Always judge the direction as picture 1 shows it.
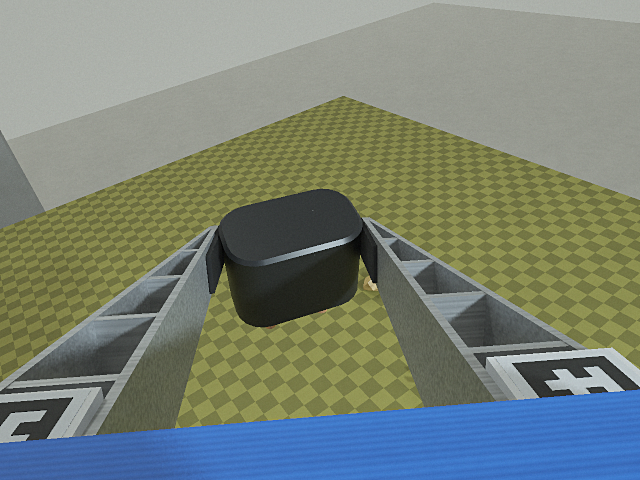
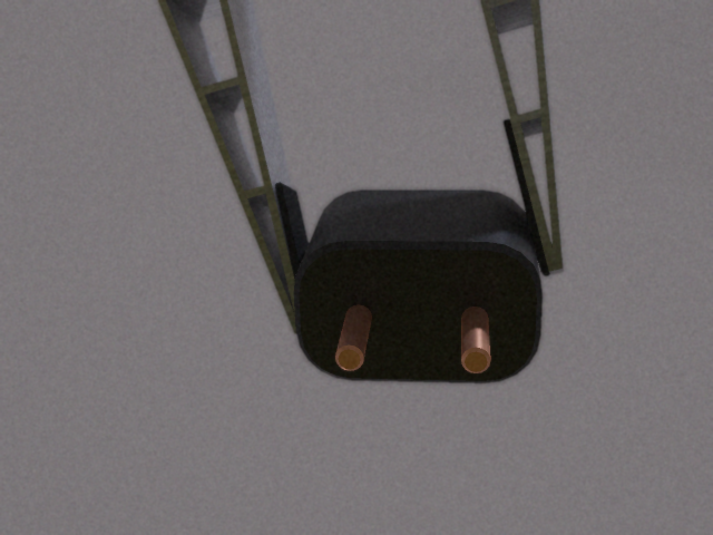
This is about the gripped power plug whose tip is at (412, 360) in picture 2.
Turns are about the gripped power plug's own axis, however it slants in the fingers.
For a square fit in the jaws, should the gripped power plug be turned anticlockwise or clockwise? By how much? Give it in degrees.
clockwise, 15.9°

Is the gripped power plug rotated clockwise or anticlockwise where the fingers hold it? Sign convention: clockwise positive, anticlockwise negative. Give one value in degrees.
-15.9

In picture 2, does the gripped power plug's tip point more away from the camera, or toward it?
toward
